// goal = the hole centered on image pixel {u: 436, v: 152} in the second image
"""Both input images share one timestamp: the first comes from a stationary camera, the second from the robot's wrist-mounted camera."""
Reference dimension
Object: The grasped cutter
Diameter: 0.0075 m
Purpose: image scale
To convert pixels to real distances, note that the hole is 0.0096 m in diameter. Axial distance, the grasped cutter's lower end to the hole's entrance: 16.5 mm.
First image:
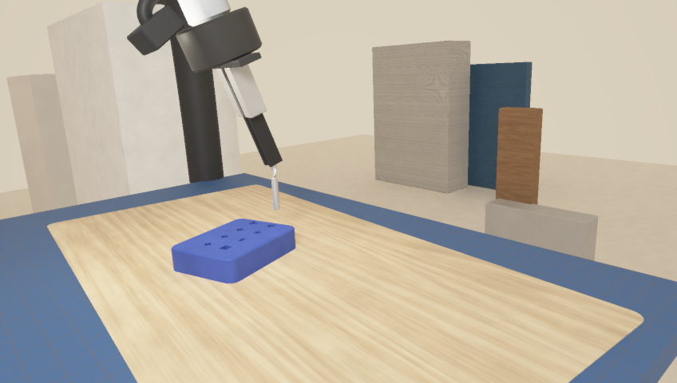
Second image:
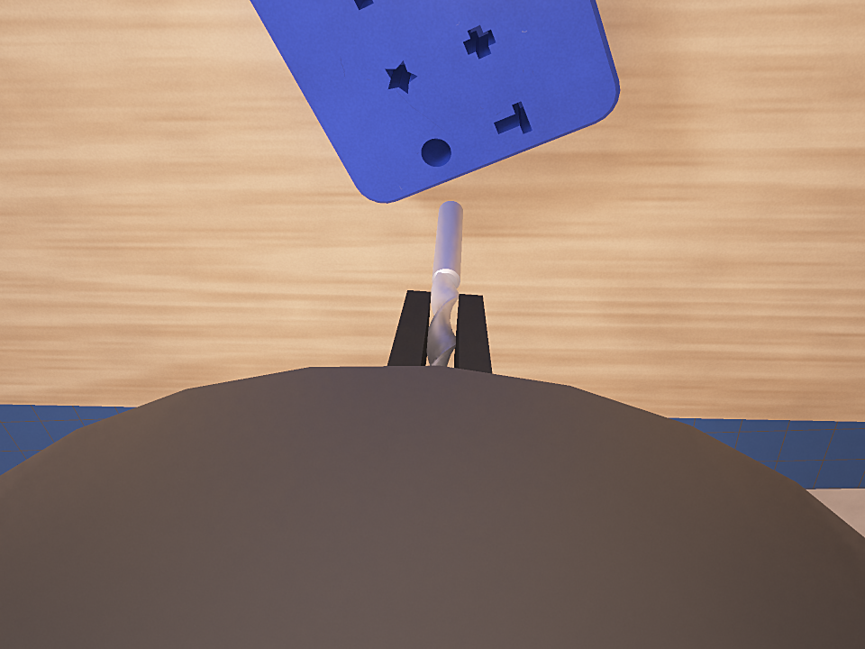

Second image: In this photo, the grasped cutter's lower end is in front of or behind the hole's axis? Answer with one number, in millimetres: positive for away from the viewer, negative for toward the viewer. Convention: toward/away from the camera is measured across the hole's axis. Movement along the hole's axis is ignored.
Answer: 10.9

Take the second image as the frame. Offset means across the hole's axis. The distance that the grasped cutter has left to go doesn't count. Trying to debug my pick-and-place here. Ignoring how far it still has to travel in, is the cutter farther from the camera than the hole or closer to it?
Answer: Farther

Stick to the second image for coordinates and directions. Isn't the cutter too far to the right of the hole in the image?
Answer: Yes
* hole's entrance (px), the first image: (271, 225)
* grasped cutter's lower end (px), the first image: (276, 209)
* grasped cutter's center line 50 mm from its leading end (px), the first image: (273, 168)
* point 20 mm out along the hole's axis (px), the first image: (270, 209)
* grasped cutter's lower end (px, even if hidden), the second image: (451, 210)
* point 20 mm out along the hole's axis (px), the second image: (432, 181)
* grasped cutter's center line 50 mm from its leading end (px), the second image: (444, 308)
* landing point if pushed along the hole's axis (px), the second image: (452, 185)
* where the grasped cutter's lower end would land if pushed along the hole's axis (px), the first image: (277, 222)
